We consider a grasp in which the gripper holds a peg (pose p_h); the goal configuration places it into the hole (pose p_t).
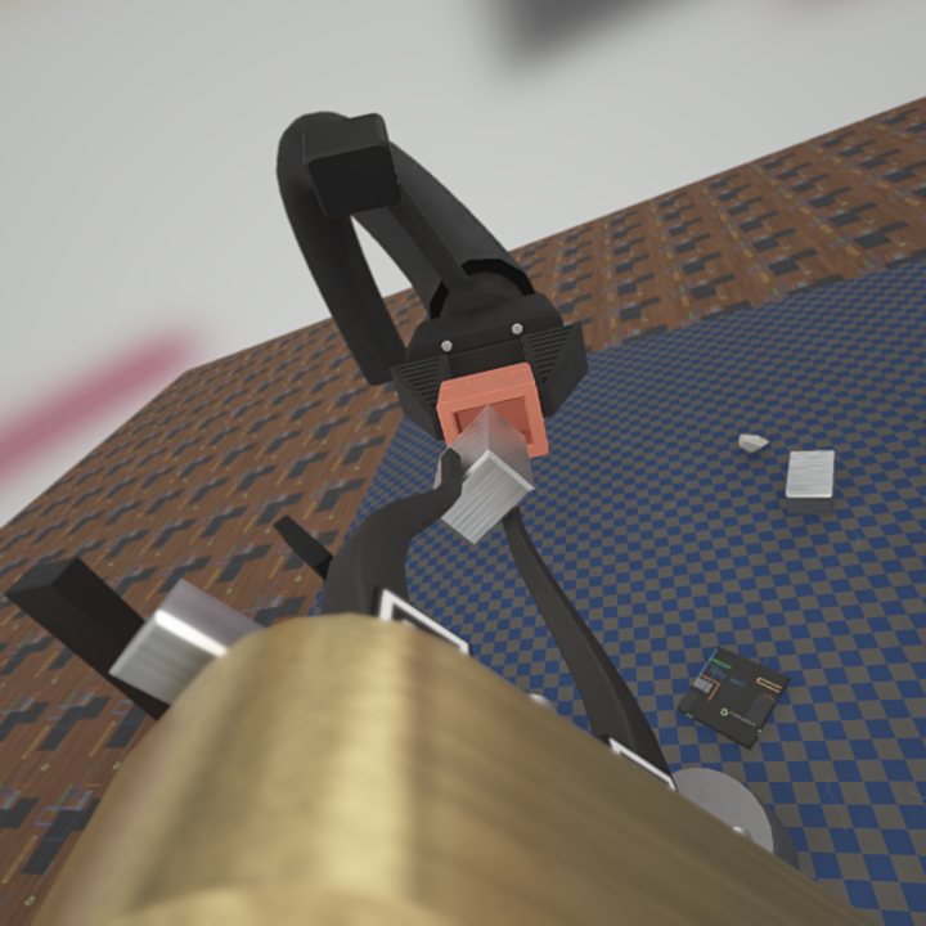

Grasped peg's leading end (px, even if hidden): [482, 444]
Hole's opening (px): [493, 429]
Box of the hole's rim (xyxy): [453, 398, 533, 459]
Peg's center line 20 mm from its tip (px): [481, 467]
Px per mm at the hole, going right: 2.8
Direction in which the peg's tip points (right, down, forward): [0.04, -0.37, 0.93]
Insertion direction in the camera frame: [0.02, -0.42, 0.91]
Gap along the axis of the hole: 12.6 mm
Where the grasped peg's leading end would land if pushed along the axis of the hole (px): [481, 430]
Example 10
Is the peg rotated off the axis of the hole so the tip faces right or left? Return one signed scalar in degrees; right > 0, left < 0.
1
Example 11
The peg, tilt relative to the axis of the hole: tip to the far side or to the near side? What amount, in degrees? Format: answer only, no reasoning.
3 degrees to the far side
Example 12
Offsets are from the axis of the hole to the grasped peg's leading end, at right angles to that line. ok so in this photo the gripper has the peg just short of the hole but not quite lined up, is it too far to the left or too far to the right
too far to the left
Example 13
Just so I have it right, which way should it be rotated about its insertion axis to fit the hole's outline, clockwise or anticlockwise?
Clockwise
